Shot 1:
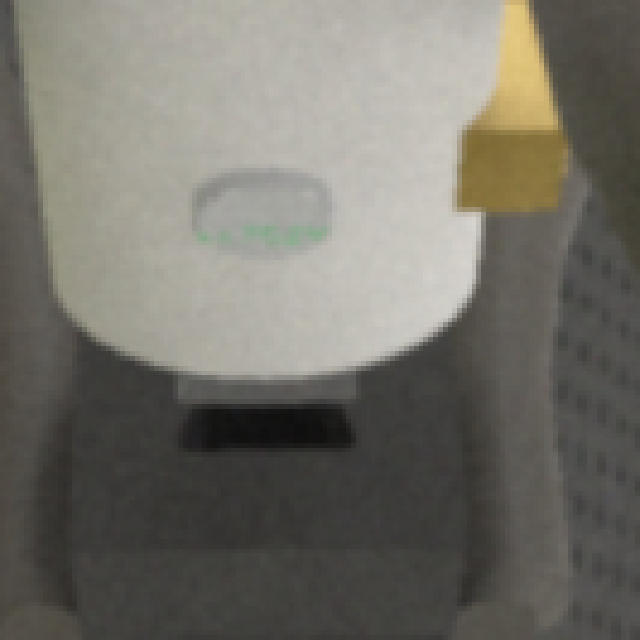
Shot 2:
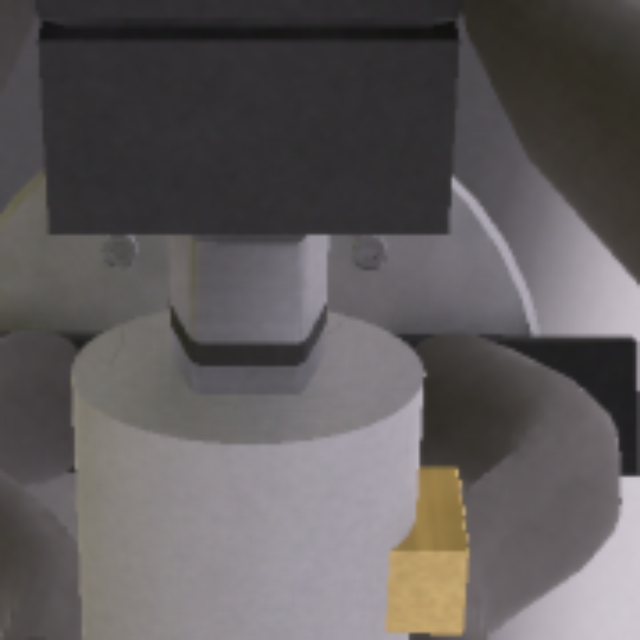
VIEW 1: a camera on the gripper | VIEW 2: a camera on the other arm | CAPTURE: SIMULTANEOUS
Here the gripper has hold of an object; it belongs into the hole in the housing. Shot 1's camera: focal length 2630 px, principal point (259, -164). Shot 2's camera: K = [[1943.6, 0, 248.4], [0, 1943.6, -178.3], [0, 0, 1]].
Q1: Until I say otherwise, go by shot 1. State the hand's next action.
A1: It's lined up and straight, so slide it straight in.
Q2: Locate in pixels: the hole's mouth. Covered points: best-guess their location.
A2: (266, 411)
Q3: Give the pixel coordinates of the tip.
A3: (266, 369)
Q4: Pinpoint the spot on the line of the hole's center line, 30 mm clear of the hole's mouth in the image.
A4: (265, 148)
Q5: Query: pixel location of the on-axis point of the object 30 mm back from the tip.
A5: (261, 89)
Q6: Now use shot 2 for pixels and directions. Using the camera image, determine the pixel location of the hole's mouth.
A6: (248, 146)
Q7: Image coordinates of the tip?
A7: (249, 221)
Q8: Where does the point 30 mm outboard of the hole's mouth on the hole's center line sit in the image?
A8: (248, 507)
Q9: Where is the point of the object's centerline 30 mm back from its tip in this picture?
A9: (246, 567)
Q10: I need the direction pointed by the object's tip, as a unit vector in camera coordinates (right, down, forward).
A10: [0.01, -0.90, -0.43]
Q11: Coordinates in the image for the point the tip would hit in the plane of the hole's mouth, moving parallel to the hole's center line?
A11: (249, 144)
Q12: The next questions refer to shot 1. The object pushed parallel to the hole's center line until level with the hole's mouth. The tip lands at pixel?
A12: (266, 414)
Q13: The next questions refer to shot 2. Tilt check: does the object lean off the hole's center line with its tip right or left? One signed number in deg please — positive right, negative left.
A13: 0
